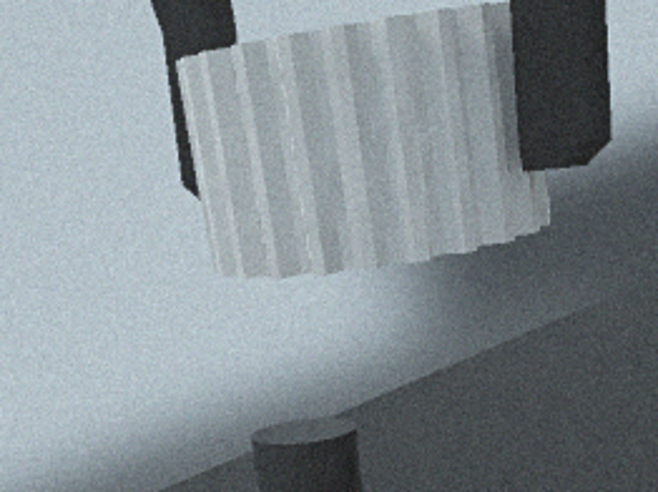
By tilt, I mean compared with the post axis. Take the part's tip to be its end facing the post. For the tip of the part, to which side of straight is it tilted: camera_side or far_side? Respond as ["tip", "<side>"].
["tip", "far_side"]
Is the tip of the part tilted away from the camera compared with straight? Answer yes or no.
yes
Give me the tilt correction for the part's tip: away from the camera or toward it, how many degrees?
Toward the camera, 3°
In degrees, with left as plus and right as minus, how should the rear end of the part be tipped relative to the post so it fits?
-3°
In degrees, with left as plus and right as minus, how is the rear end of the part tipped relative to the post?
+3°
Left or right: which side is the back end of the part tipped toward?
Left
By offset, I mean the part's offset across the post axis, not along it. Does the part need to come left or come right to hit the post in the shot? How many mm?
Left, 10 mm
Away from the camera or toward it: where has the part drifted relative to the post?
Toward it
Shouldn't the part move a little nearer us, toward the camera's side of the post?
No
